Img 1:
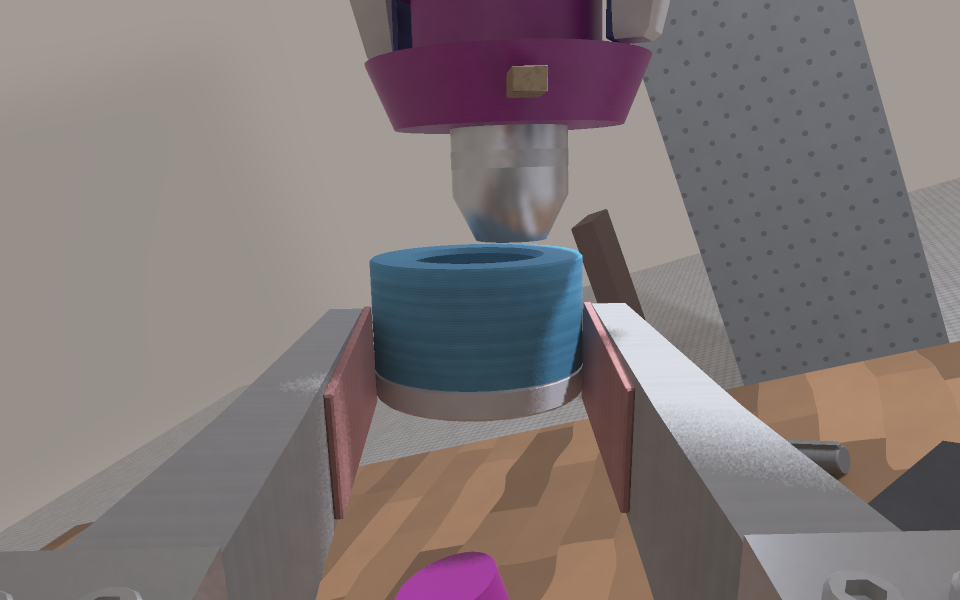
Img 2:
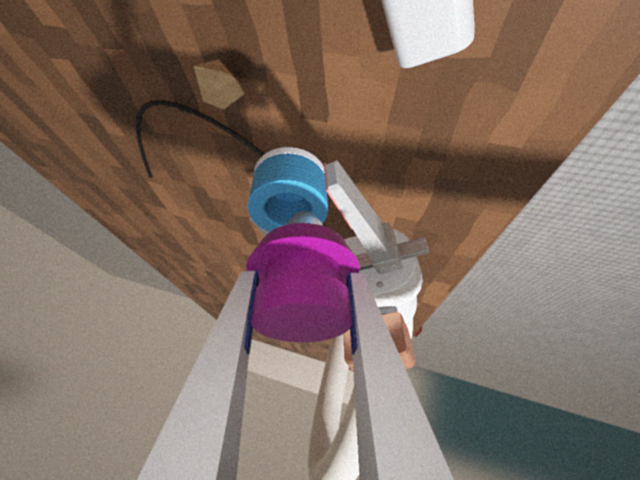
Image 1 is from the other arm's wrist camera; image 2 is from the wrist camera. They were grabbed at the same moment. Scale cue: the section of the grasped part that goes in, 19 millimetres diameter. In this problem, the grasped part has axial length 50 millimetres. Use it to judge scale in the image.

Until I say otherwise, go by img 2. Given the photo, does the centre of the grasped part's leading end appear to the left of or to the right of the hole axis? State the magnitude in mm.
right, 7.8 mm

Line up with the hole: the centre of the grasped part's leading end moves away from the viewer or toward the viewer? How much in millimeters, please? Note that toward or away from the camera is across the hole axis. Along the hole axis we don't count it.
toward, 1.5 mm
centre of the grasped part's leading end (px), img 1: (511, 239)
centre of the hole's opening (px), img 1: (475, 254)
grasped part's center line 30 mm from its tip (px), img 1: (506, 50)
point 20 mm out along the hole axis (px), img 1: (472, 137)
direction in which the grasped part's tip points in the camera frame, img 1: [0.03, 0.98, 0.18]
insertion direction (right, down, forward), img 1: [0.03, 0.98, 0.18]
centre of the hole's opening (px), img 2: (288, 211)
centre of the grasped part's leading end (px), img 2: (304, 219)
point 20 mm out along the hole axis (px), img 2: (285, 246)
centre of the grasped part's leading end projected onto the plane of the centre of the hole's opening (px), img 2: (304, 215)
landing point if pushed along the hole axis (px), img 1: (511, 257)
